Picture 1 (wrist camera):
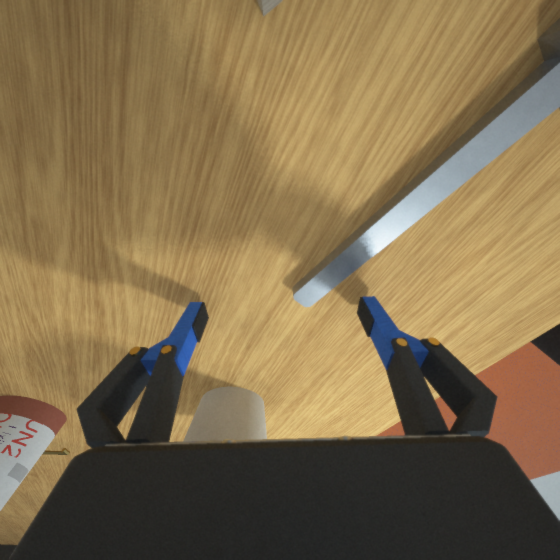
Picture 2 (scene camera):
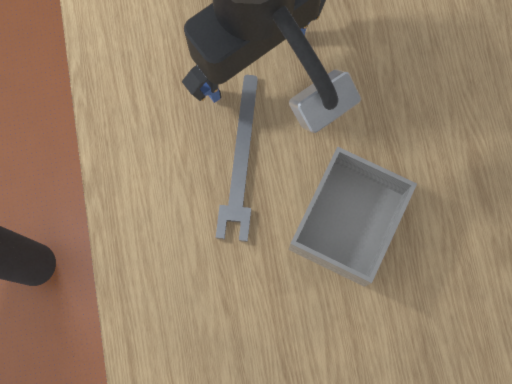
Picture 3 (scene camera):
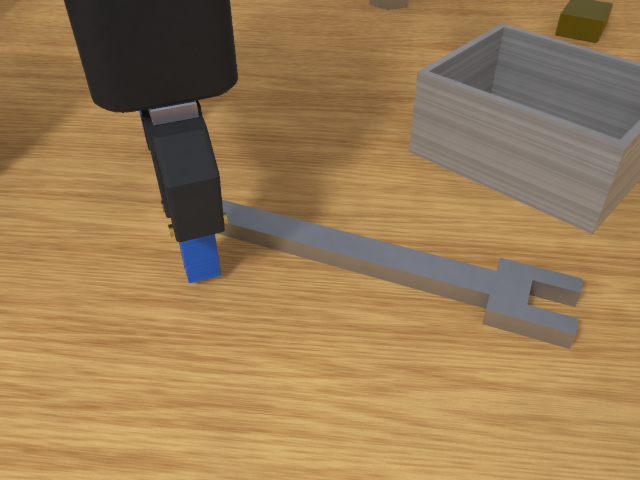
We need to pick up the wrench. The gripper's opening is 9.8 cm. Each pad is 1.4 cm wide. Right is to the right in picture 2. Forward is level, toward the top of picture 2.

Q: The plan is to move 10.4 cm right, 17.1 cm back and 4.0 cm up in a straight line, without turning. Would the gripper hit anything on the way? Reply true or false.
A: true
